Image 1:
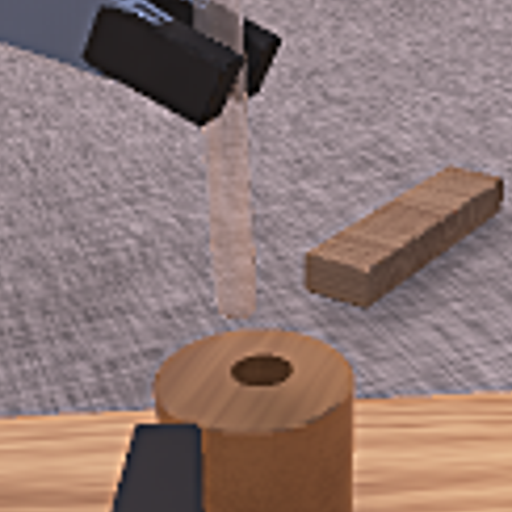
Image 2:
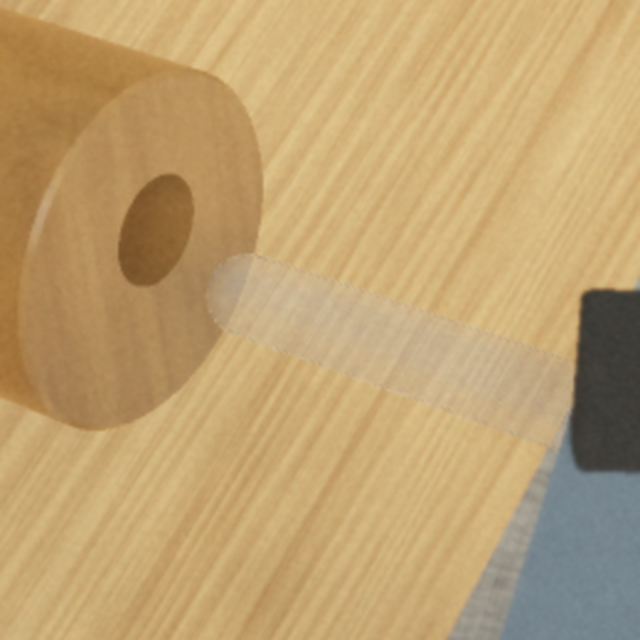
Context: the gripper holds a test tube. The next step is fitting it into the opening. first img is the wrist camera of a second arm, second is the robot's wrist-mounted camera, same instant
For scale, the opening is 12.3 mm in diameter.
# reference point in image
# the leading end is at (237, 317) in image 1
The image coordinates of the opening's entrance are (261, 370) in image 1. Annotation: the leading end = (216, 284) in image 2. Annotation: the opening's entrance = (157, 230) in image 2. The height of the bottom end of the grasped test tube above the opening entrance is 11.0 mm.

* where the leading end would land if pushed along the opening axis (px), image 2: (127, 252)
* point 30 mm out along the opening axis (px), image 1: (255, 230)
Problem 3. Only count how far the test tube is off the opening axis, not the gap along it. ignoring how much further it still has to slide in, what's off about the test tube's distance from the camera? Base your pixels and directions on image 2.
it's too close
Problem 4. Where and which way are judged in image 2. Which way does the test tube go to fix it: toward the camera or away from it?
Away from the camera, 3.6 mm.
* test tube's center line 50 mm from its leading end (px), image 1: (221, 62)
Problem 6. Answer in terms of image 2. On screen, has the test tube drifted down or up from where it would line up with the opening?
Down
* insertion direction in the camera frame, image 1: [0.03, 0.85, 0.52]
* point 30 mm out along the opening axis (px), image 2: (404, 317)
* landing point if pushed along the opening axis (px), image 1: (240, 366)
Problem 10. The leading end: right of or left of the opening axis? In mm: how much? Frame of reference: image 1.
left, 4.3 mm
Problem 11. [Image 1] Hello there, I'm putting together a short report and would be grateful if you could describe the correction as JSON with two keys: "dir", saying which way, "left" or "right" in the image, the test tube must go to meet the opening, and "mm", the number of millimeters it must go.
{"dir": "right", "mm": 4.3}
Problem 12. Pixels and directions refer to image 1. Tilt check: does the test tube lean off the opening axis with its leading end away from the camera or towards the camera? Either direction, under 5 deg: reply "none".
none
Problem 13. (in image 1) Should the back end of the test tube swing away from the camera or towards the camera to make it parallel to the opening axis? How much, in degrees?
towards, 3 deg
